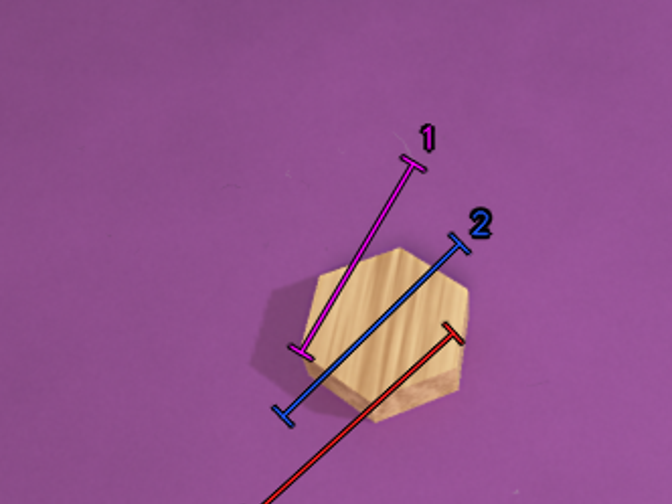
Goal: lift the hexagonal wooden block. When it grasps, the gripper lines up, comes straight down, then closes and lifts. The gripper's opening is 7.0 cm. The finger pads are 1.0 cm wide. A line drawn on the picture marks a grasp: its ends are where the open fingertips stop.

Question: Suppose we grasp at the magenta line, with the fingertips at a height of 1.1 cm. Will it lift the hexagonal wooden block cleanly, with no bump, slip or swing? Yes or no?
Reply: No
